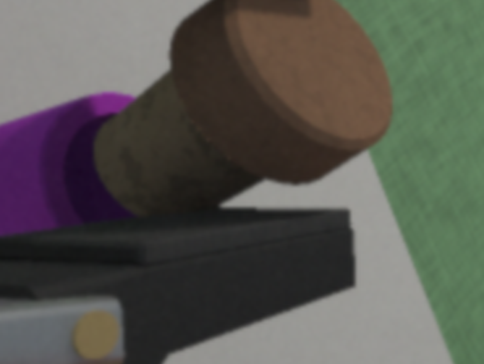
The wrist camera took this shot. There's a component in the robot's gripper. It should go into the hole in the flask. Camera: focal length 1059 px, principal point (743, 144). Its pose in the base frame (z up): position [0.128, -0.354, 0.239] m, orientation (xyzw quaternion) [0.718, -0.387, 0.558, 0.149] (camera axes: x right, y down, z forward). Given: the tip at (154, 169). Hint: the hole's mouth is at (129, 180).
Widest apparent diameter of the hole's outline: 141 px
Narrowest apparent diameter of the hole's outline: 119 px
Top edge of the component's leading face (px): (121, 115)
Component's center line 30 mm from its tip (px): (314, 59)
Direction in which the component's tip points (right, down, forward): [-0.83, 0.47, 0.30]
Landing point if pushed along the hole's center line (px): (132, 176)
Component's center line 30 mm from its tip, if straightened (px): (331, 118)
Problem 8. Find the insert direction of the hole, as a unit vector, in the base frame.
[0.00, 0.00, -1.00]
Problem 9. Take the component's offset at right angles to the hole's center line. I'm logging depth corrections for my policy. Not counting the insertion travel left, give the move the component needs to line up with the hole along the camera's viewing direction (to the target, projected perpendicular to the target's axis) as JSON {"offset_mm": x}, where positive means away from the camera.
{"offset_mm": -1}
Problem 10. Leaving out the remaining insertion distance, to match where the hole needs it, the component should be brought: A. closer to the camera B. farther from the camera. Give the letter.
A
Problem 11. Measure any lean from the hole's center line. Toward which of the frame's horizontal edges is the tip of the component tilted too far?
Toward the bottom edge
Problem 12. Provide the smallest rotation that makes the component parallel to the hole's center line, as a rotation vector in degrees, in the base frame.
[10, -11, 0]
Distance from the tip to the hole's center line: 1 mm
